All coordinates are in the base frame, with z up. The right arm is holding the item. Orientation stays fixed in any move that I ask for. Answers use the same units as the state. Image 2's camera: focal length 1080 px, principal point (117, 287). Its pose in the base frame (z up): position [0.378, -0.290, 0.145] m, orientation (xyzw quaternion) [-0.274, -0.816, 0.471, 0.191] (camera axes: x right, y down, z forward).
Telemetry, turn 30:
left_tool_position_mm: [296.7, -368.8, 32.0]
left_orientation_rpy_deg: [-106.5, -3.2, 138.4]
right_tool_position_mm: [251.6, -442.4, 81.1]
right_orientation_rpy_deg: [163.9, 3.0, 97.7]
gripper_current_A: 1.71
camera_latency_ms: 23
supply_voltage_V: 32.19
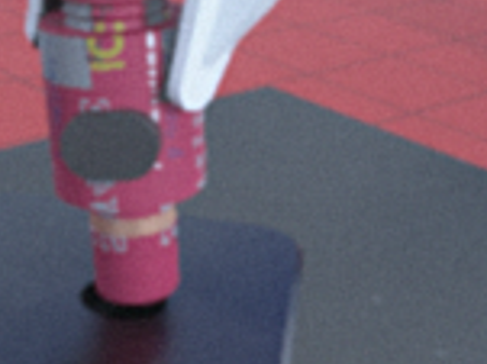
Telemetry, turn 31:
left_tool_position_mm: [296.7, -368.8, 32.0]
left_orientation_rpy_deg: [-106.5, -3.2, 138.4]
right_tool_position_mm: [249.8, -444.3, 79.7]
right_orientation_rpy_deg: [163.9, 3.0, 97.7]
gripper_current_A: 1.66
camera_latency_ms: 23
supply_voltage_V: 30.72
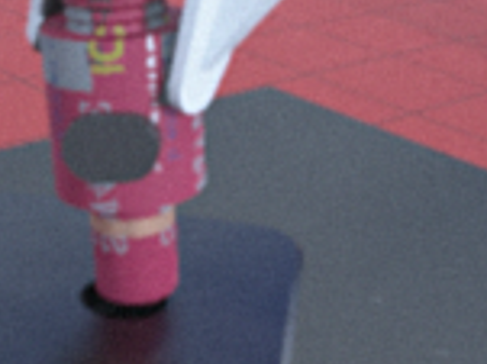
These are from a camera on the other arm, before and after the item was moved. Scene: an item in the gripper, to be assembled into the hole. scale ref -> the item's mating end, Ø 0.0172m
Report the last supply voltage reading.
30.72 V
